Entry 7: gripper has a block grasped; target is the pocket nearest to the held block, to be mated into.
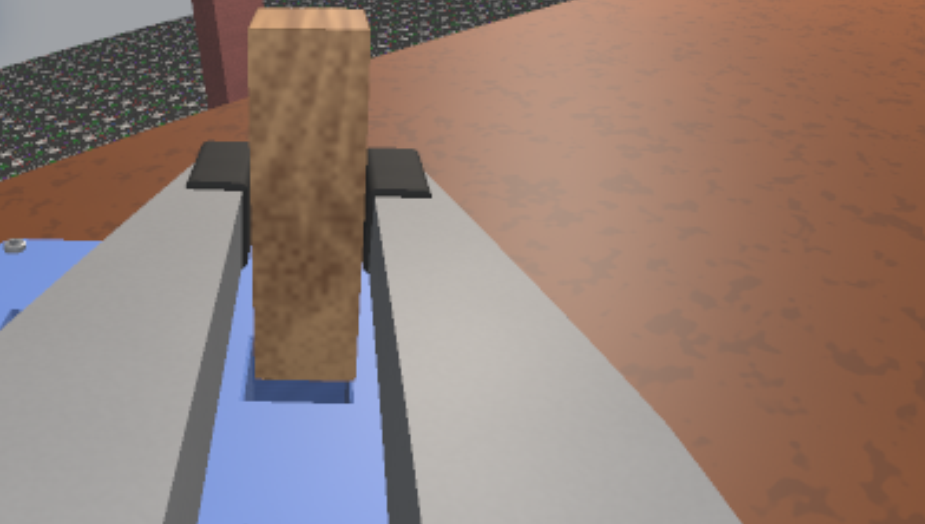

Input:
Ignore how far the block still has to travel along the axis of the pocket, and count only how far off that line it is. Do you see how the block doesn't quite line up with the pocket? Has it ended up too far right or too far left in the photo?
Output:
It's ended up too far right.
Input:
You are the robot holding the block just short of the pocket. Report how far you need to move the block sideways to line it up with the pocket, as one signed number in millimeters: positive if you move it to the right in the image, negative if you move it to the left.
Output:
-1.2 mm
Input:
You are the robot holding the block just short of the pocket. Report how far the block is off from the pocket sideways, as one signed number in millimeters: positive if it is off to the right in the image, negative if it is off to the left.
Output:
+1.2 mm
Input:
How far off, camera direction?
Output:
1.5 mm too far from the camera.
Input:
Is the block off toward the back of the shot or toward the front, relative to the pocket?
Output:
Toward the back
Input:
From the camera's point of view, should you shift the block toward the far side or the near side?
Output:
The near side
